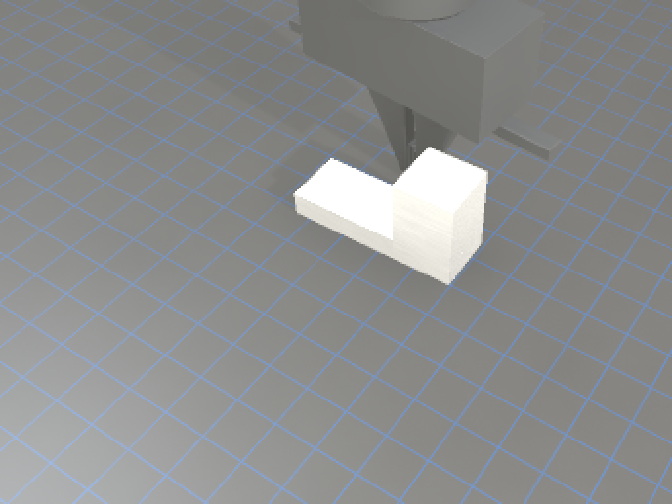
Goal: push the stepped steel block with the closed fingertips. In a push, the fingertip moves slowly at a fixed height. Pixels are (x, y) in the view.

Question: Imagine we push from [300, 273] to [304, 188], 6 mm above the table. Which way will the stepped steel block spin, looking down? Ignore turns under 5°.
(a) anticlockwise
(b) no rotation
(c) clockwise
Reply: c
